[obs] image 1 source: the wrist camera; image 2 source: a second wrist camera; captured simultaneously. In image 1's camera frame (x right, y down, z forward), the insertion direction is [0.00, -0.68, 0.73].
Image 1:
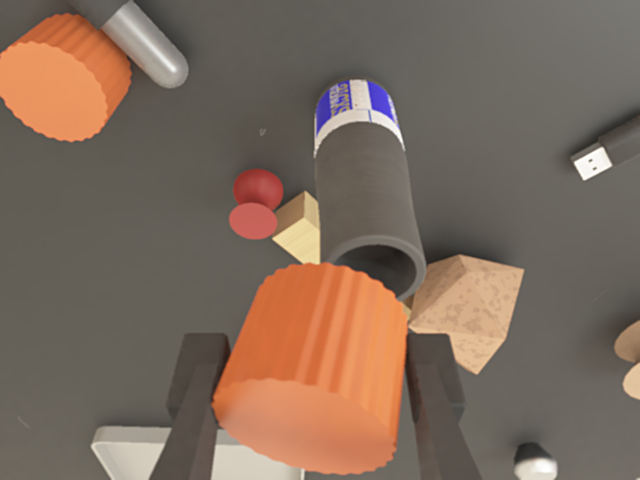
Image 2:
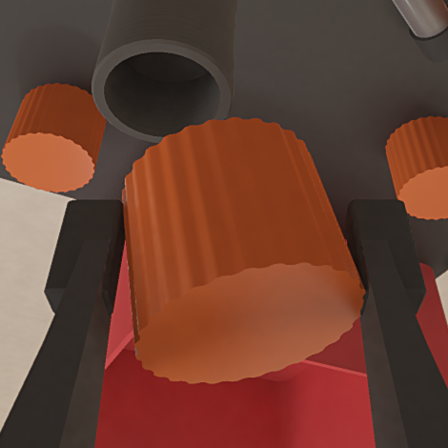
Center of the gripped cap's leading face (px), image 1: (330, 317)
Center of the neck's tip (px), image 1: (372, 276)
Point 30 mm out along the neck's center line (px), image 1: (384, 377)
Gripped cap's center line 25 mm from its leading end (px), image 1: (304, 420)
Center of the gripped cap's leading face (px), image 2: (219, 186)
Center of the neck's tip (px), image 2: (162, 97)
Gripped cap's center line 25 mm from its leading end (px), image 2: (250, 315)
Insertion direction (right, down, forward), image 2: [0.00, -0.66, 0.75]
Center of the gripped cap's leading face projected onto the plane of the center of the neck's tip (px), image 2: (221, 116)
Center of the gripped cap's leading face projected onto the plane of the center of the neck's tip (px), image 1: (328, 261)
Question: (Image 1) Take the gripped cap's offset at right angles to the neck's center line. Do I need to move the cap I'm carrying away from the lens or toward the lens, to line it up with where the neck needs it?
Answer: I need to move it away from the lens.
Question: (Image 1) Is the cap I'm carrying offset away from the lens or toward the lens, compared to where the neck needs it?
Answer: It's offset toward the lens.
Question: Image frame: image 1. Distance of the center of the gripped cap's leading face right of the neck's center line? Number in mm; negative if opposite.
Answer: -11.1
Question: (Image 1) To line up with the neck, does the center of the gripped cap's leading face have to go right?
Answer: Yes
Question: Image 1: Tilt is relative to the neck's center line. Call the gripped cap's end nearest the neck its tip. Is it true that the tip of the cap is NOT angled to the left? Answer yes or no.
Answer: yes
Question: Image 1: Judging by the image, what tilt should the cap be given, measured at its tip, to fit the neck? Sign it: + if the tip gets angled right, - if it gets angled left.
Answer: -12°
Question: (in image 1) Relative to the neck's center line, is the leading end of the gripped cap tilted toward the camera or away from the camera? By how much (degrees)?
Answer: Away, 1 deg
